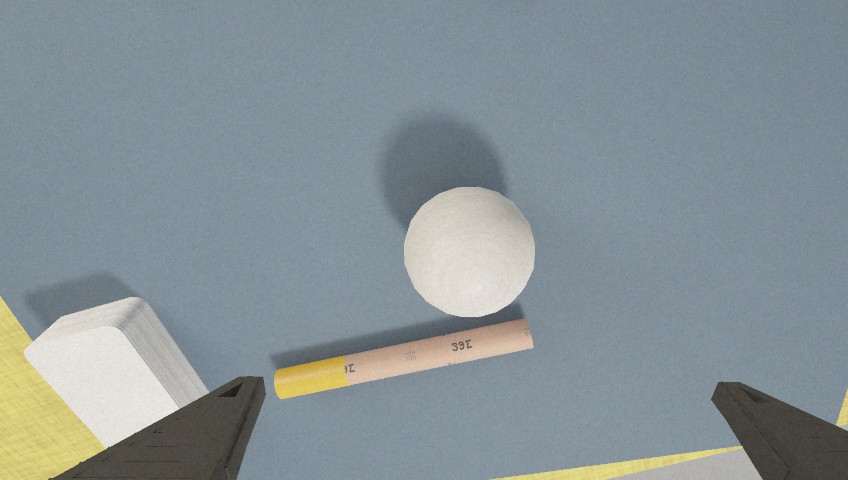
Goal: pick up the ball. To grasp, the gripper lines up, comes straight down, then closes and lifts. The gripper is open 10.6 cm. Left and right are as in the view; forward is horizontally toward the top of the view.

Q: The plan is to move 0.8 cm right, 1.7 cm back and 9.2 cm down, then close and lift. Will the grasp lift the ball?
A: Yes.
